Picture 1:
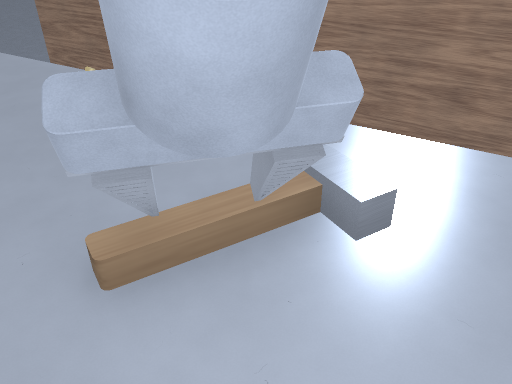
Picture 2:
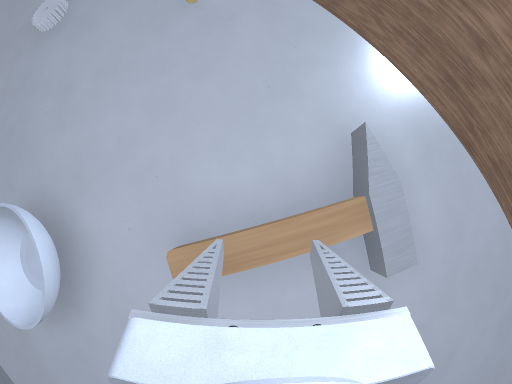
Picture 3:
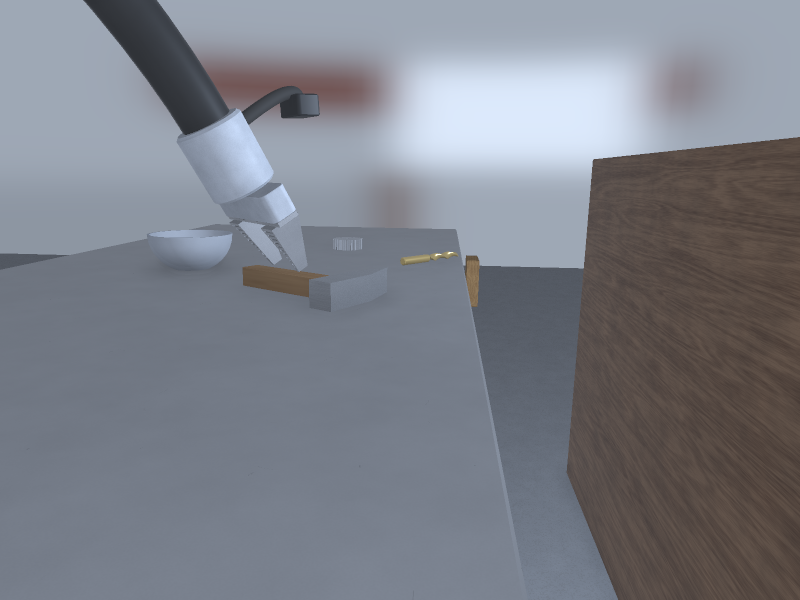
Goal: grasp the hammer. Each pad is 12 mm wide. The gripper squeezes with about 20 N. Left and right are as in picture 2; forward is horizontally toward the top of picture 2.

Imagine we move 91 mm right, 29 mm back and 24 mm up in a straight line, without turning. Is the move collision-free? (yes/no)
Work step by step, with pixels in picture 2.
Path of the gripper's tip: (267, 247) to (411, 290)
Height above the table: 30 mm to 54 mm
Nothing is in the way.
Answer: yes
